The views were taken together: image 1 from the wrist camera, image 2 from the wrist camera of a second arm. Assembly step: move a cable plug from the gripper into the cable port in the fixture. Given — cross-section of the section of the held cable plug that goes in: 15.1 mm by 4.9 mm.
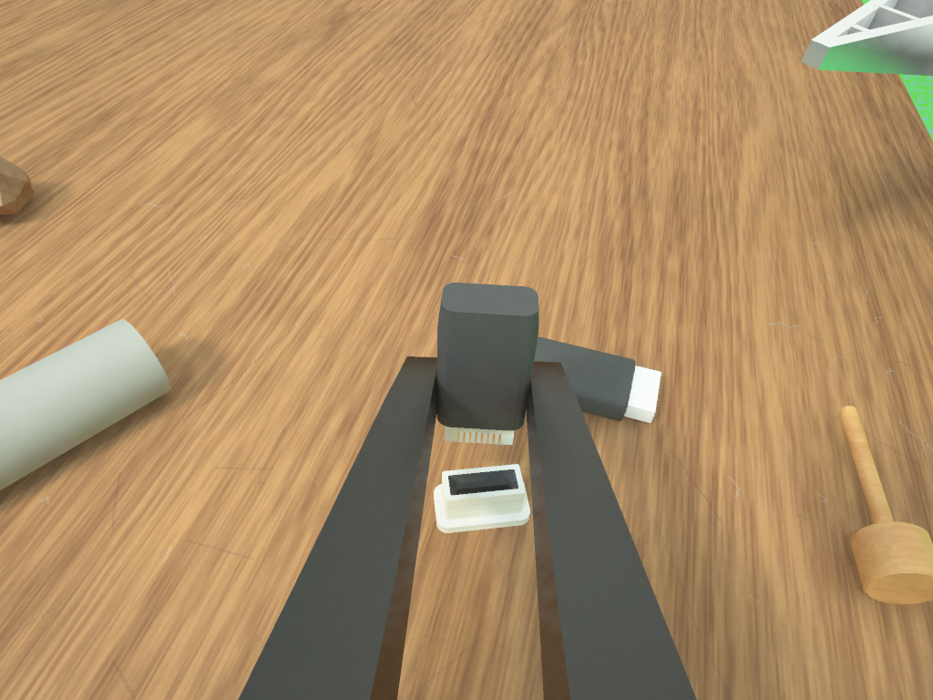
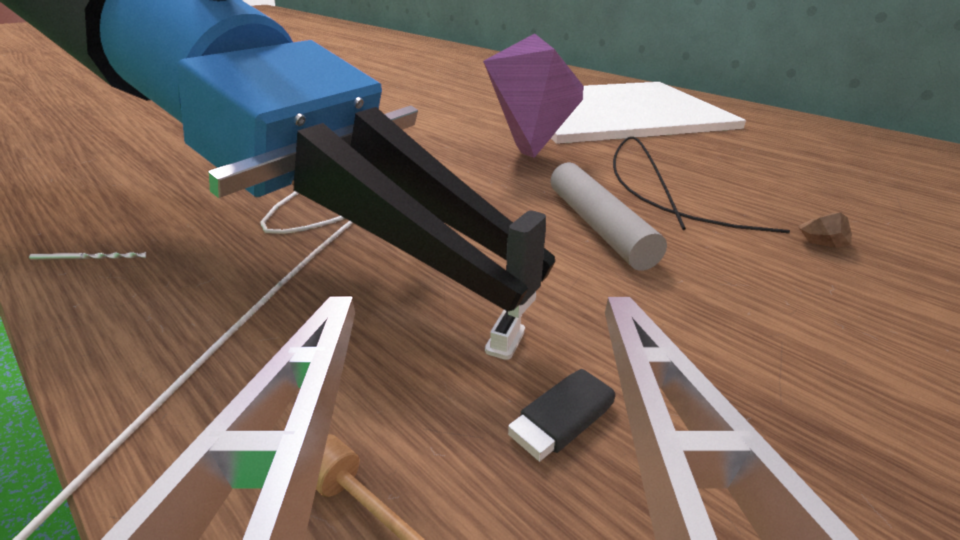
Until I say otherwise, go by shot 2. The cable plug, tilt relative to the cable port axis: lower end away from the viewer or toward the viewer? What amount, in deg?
1° away
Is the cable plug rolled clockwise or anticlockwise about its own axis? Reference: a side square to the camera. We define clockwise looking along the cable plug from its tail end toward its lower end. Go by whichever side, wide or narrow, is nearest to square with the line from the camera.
clockwise
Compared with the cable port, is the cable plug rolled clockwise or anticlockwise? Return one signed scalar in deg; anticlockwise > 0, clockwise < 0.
-10
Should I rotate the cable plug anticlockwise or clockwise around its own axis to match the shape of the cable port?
anticlockwise
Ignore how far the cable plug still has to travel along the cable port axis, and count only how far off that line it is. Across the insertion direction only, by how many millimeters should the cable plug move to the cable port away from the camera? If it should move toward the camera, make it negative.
+1 mm
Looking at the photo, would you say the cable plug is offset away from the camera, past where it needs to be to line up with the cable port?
No
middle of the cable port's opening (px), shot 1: (483, 482)
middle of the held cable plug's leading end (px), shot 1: (478, 434)
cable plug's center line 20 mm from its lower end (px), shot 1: (483, 375)
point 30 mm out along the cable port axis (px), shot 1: (490, 397)
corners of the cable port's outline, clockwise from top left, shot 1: (447, 475), (514, 468), (518, 488), (450, 495)
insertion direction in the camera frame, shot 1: [-0.03, 0.70, 0.71]
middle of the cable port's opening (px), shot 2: (506, 322)
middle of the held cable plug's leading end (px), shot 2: (522, 307)
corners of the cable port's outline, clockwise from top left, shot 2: (506, 310), (518, 313), (506, 334), (494, 331)
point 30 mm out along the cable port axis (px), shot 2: (509, 262)
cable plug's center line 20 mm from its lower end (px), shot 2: (524, 266)
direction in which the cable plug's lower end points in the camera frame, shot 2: [-0.01, 0.83, 0.56]
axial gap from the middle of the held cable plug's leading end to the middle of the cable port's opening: 10 mm
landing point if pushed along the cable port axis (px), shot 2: (520, 325)
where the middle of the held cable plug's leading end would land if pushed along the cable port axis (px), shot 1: (477, 459)
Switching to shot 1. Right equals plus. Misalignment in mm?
-2 mm
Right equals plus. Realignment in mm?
2 mm
